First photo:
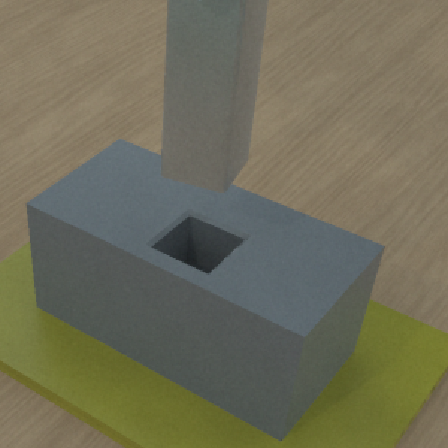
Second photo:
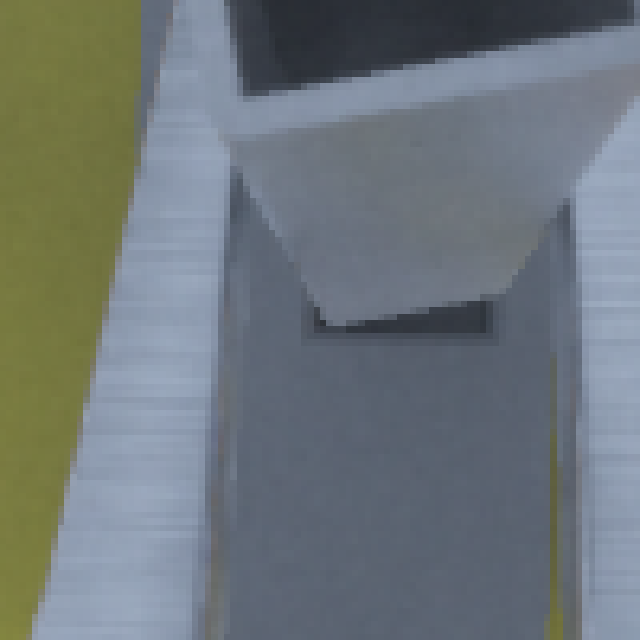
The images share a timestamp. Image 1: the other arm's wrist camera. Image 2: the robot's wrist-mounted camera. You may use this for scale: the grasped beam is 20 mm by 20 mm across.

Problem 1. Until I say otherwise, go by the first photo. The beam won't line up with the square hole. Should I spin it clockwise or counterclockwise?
Spin it 11° clockwise.

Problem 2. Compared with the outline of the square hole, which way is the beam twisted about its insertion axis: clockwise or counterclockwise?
It's twisted counterclockwise.

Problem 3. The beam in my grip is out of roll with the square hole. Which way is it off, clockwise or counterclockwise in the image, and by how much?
Counterclockwise, by 11°.

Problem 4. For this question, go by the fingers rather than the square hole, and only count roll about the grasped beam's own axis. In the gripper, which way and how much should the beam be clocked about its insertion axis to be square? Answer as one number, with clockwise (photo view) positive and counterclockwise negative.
11°

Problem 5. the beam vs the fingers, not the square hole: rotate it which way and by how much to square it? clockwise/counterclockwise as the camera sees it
clockwise, 11°

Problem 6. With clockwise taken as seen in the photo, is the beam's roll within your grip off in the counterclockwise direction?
Yes
